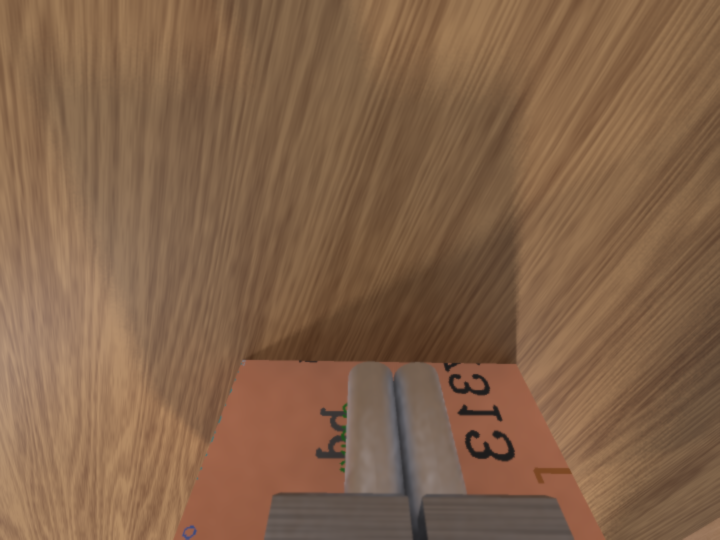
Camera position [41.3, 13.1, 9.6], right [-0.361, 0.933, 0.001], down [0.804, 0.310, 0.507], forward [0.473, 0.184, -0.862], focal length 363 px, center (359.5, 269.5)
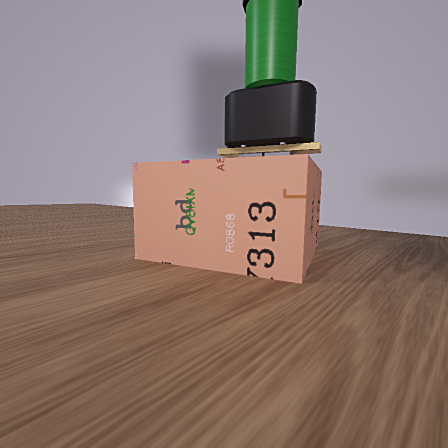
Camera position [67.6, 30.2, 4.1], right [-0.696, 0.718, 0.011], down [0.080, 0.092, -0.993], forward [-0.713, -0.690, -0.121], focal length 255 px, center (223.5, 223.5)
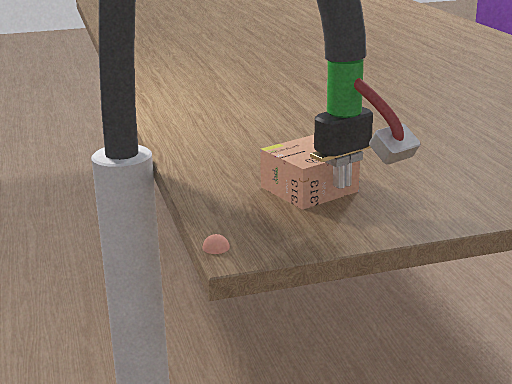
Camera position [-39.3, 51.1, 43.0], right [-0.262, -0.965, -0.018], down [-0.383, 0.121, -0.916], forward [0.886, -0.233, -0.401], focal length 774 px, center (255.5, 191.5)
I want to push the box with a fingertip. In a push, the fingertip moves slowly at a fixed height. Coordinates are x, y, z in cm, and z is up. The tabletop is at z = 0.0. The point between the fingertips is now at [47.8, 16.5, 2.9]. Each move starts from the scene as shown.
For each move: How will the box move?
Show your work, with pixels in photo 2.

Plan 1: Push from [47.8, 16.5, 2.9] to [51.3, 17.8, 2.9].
Center of mass: [238, 210]
Path: [265, 205] to [253, 207]
Looking along the push, its line passes 0.1 cm left of the center of mass.
That leaves almost no lever to turn it.
Answer: It slides along with almost no turn.

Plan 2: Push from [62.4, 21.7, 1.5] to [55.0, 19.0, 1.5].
Center of mass: [238, 210]
Path: [159, 259] to [234, 232]
The line of the push goes through the center of mass.
That leaves almost no lever to turn it.
Answer: It slides along with almost no turn.

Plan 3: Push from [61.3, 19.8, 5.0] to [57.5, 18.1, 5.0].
Center of mass: [238, 210]
Path: [155, 171] to [196, 176]
Looking along the push, its line passes 1.9 cm left of the center of mass.
Pushing on the left turns it clockwise.
Answer: It slides, and turns clockwise by about 10° (seen from above).
